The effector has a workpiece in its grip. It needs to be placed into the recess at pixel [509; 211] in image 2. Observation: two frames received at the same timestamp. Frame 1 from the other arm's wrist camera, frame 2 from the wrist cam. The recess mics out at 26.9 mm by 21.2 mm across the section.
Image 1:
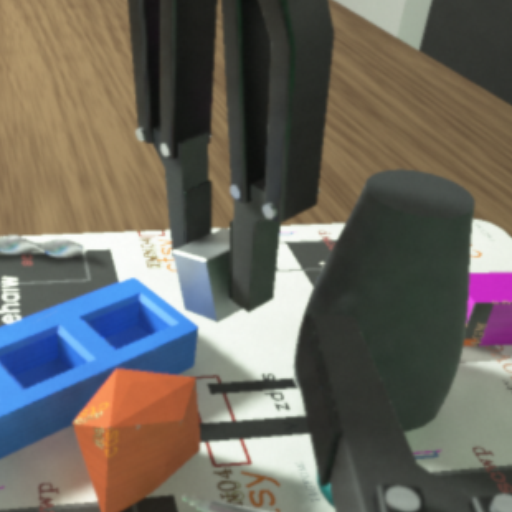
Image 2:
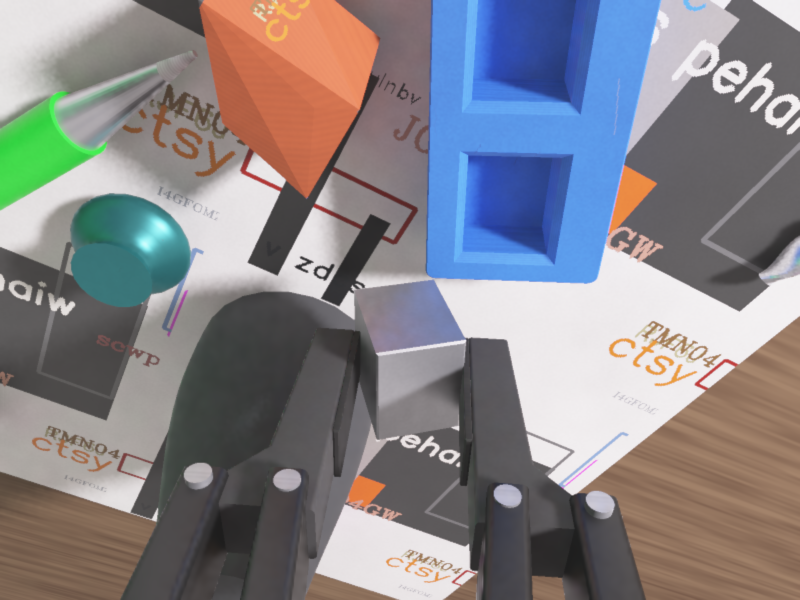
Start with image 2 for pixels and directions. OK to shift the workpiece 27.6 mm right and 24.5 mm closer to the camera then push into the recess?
Not yet. Tilt the workpiece's back end 18° left and 5° farther from the camera, pivoting on its leading end. Then make that move, and slide it straight in.
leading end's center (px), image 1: (226,303)
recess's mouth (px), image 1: (128,319)
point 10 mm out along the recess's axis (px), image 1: (129,299)
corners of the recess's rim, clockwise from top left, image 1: (85,317), (139,296), (171,322), (116,345)
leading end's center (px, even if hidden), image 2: (393,326)
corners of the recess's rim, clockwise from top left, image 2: (468,159), (563,162), (547,259), (462,256)
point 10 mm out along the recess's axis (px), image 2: (512,235)
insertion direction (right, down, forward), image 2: [0.07, -0.64, 0.77]
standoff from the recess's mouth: 14.2 mm
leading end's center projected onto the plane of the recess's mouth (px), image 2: (397,290)
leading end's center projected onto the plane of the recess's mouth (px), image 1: (221,333)
